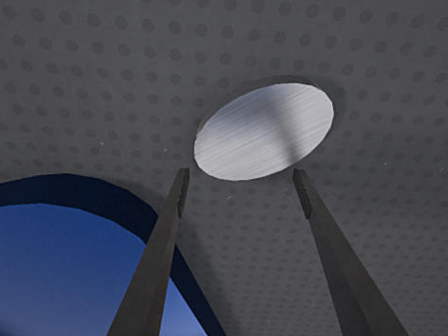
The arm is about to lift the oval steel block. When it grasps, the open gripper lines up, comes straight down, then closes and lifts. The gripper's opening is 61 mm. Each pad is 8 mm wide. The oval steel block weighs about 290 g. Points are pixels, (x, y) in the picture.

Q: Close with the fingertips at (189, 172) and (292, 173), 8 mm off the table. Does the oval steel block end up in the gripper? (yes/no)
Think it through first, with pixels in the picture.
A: Way in: clear.
The fingers overlap it by 5 mm from their tips.
They meet a corner or a slope.
That's too steep for friction to hold.
Answer: no
